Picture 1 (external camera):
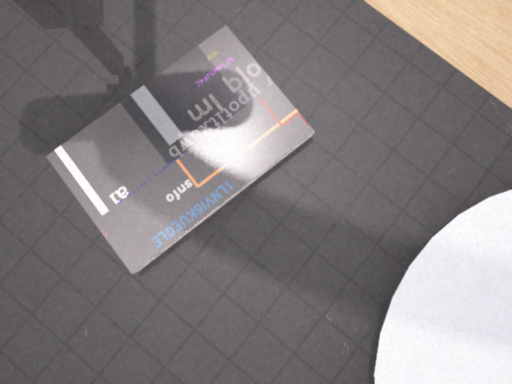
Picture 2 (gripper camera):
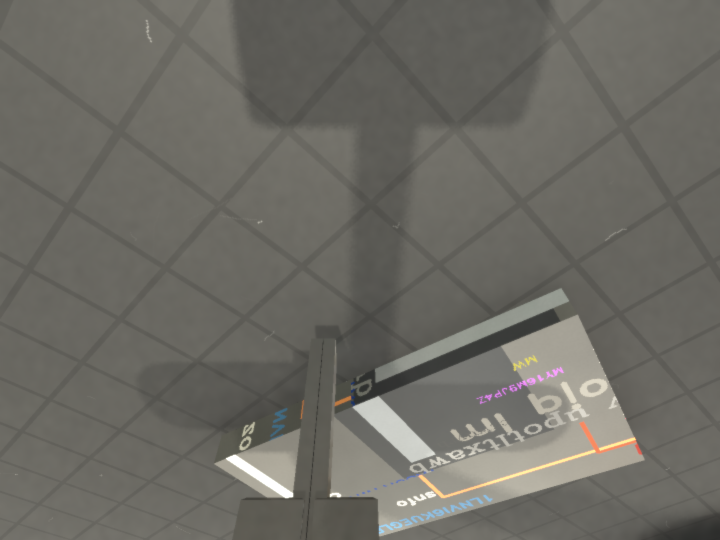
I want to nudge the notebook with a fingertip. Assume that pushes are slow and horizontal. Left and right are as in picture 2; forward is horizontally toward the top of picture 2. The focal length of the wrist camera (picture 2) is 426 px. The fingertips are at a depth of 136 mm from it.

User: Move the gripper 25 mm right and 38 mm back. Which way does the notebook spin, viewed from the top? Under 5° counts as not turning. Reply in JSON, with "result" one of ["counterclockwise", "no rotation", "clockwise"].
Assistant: {"result": "no rotation"}

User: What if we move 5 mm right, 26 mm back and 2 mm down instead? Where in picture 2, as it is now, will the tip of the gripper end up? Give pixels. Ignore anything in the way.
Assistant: (341, 395)
